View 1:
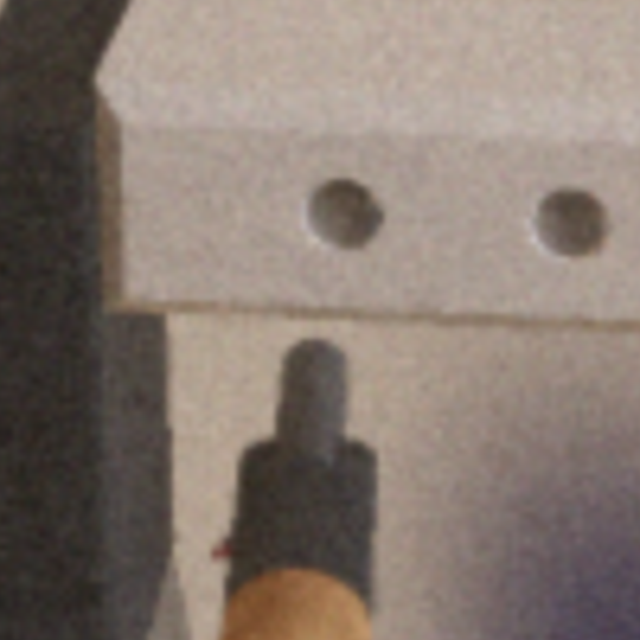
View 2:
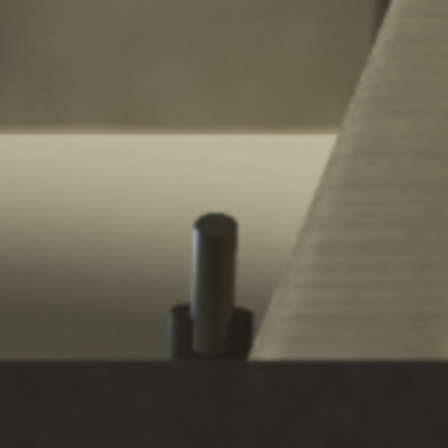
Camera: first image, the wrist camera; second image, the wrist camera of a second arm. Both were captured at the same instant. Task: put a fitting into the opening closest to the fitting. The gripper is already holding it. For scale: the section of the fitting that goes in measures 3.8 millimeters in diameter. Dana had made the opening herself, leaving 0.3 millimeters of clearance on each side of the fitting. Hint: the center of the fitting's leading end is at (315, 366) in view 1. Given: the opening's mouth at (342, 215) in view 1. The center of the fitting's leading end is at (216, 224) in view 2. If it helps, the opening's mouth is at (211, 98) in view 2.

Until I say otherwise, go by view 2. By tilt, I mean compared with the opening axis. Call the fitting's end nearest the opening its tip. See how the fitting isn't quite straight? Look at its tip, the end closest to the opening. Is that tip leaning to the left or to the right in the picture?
Right
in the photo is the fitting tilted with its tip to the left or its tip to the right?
right
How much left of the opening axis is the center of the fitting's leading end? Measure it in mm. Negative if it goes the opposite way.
+0.3
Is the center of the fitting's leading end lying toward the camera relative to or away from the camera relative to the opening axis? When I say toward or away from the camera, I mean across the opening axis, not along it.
Toward
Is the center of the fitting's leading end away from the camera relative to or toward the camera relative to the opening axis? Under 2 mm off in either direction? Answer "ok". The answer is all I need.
Toward
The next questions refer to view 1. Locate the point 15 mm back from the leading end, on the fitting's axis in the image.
(304, 520)
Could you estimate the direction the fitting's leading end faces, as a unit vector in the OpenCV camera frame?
[0.00, -0.34, 0.94]
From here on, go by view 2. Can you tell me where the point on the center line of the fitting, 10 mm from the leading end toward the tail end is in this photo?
(211, 321)
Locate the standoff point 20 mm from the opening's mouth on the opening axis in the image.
(224, 291)
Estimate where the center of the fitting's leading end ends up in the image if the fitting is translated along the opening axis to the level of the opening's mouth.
(209, 125)
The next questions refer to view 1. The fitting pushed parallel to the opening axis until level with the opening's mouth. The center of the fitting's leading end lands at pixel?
(336, 284)
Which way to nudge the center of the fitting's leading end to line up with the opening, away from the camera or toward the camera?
Toward
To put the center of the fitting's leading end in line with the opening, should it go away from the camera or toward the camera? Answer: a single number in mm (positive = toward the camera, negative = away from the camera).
+4.3
